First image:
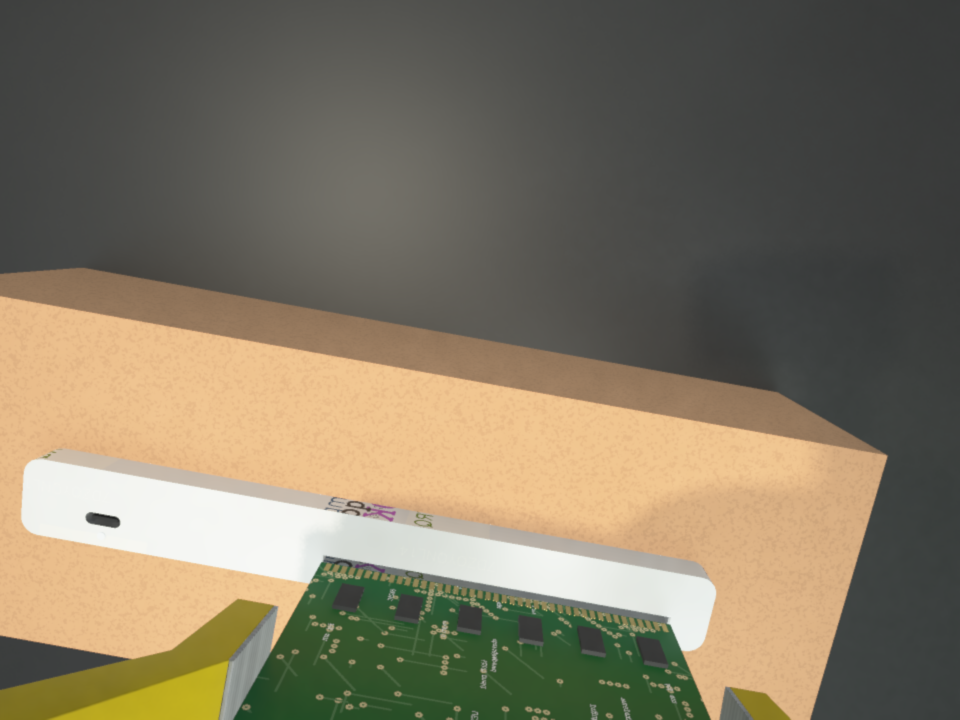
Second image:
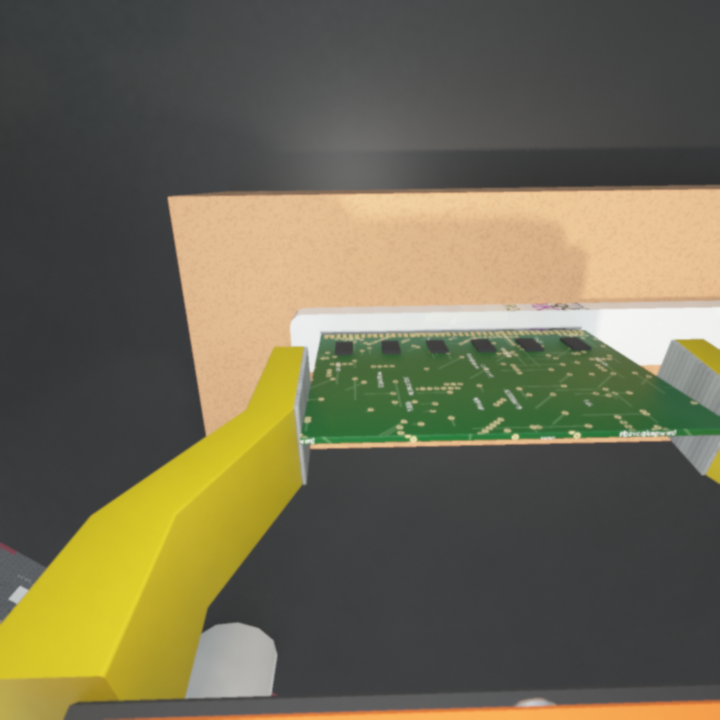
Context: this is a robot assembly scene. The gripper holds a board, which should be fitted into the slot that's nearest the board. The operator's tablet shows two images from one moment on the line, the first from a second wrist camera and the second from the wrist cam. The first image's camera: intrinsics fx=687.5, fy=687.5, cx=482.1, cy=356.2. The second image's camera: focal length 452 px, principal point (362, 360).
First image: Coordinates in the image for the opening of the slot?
(495, 590)

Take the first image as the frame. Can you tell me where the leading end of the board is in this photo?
(495, 595)

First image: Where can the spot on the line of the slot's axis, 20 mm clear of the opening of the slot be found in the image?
(494, 636)

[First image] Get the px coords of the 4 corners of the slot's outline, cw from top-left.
(329, 557), (662, 616), (660, 624), (328, 564)

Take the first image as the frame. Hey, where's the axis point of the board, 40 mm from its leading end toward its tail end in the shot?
(492, 703)

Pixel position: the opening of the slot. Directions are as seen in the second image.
(451, 332)

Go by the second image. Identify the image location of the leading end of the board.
(453, 334)

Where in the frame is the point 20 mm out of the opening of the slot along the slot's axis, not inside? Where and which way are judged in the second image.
(465, 353)

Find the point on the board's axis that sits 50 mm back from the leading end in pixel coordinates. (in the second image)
(498, 403)

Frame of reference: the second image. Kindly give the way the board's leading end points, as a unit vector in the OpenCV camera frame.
[-0.02, -0.37, 0.93]

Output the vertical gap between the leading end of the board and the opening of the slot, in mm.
2 mm

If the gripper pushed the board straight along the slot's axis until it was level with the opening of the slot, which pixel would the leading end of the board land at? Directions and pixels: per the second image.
(451, 332)

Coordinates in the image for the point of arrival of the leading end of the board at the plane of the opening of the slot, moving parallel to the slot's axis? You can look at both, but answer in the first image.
(495, 590)

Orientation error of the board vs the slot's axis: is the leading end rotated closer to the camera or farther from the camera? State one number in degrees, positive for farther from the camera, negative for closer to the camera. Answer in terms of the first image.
0.0
